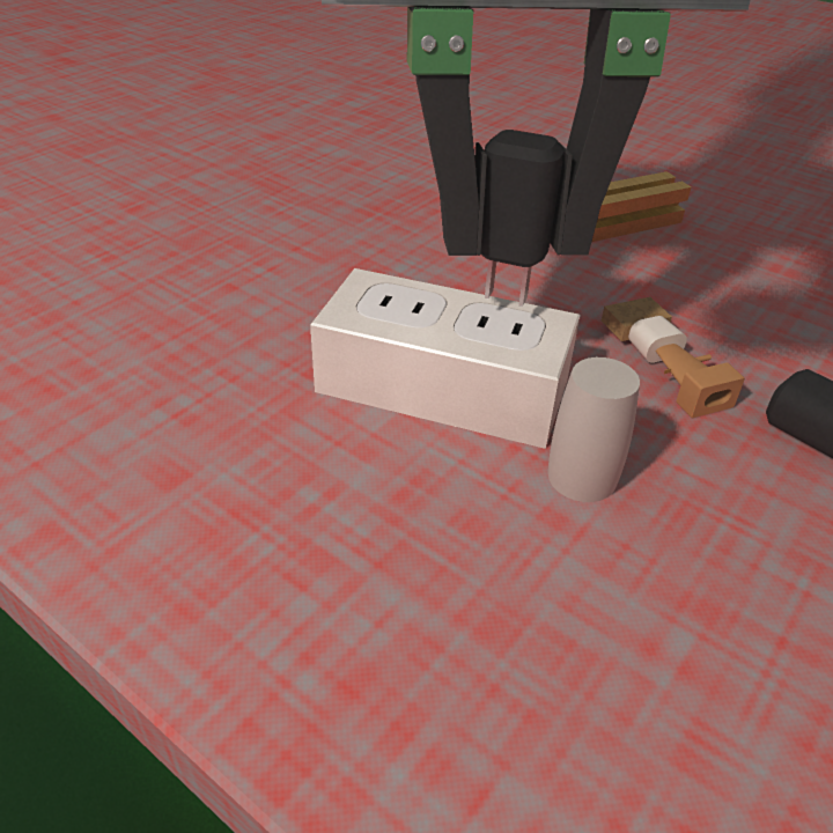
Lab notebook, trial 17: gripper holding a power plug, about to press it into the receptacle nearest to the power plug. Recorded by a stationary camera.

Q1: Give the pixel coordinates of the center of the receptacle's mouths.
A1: (499, 325)
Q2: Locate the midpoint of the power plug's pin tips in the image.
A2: (505, 298)
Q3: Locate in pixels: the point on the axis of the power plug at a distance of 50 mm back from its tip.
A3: (522, 163)
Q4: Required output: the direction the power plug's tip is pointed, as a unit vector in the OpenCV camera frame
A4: [-0.04, 0.78, 0.63]
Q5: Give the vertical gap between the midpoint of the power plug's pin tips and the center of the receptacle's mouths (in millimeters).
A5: 8.6 mm
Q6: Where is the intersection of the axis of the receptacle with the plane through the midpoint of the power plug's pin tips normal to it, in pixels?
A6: (502, 305)
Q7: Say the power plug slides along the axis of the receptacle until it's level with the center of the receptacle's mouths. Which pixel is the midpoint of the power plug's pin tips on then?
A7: (503, 318)
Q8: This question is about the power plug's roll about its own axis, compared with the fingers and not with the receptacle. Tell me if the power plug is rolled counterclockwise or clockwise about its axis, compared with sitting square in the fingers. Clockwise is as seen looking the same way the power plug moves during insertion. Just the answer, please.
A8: Clockwise
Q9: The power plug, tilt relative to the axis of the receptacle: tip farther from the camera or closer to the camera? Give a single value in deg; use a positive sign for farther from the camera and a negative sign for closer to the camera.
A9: -2
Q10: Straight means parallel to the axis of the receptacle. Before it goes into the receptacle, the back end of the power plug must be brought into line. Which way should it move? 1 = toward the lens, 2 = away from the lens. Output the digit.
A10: 1
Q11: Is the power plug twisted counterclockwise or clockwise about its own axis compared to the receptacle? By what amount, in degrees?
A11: Clockwise, 2°
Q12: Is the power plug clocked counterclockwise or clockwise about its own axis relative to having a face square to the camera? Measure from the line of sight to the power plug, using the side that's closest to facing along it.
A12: Clockwise
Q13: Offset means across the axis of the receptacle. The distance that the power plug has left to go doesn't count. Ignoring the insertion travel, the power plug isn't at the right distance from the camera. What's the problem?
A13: It's too far from the camera.
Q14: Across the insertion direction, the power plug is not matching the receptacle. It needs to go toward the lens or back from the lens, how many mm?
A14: Toward the lens, 4.4 mm.
